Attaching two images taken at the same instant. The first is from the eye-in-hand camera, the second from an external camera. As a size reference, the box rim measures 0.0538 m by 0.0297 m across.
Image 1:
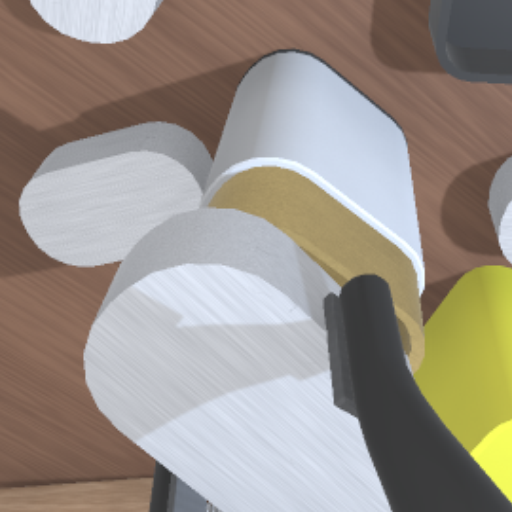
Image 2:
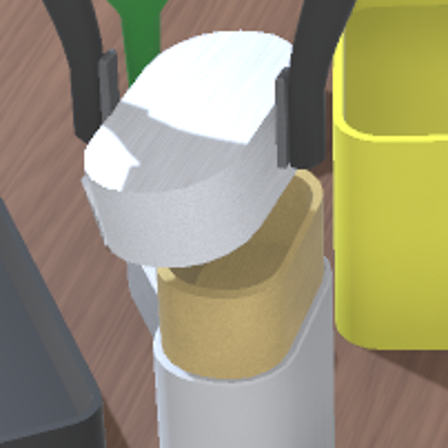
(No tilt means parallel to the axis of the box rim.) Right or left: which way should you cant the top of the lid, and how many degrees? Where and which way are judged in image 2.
Right, 9 degrees
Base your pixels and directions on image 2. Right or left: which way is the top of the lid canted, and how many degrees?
Left, 9 degrees
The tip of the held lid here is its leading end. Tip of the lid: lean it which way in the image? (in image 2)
Left
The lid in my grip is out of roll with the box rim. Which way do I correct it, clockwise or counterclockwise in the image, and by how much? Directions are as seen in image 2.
Counterclockwise, by 7°.
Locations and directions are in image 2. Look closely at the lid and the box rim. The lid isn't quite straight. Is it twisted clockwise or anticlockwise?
clockwise
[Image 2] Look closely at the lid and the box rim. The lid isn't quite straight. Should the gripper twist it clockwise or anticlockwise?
anticlockwise
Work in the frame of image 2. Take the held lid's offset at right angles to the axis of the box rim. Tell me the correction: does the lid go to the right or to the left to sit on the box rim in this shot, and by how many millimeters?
To the right, 6.2 millimeters
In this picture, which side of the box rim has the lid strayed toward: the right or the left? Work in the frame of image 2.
It has strayed toward the left.
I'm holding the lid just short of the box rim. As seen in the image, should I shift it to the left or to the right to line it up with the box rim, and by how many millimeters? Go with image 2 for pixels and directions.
To the right, 6.2 mm
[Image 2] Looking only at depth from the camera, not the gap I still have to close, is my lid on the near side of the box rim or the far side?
It's on the near side.
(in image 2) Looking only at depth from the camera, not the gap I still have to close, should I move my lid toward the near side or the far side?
Toward the far side.
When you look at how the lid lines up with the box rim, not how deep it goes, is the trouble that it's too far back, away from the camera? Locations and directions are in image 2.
No
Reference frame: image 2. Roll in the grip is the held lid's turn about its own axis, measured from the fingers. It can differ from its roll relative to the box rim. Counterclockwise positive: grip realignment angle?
+7°
